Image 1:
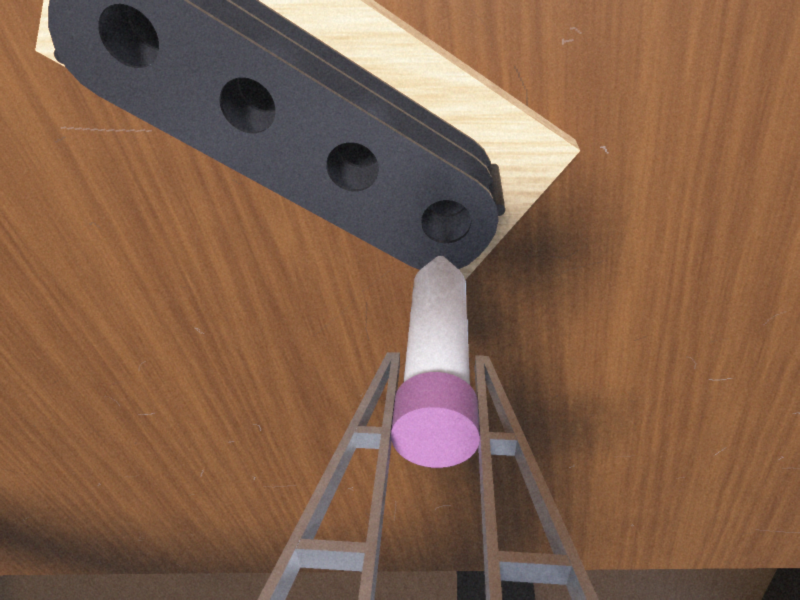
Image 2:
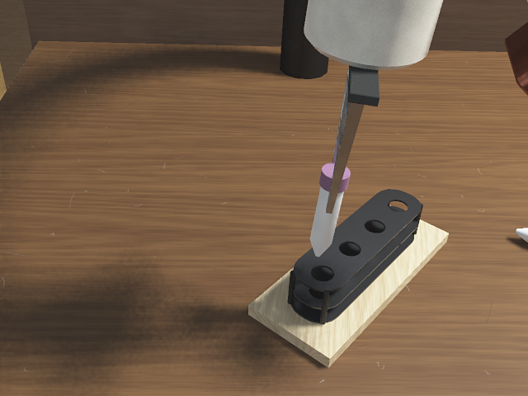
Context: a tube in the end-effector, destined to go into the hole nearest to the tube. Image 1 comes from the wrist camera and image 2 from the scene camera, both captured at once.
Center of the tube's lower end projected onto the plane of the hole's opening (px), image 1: (441, 234)
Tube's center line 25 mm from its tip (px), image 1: (439, 301)
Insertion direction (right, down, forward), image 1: [0.07, -0.63, 0.78]
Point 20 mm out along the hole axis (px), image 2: (324, 254)
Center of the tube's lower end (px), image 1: (440, 261)
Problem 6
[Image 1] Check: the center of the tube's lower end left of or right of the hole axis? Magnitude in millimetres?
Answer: 2 mm left
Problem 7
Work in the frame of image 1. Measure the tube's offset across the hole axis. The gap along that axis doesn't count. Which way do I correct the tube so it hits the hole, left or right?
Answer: right
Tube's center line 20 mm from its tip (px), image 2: (321, 236)
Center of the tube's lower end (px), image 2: (317, 254)
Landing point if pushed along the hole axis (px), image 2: (315, 270)
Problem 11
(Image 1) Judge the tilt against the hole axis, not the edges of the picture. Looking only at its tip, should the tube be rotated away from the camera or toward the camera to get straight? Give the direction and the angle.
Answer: Toward the camera, 4.1°
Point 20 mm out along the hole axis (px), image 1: (445, 252)
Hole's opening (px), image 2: (322, 273)
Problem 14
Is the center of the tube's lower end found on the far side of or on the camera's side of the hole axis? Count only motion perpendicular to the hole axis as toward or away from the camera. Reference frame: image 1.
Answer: Far side
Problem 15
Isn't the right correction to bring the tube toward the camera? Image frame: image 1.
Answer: Yes
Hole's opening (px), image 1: (446, 222)
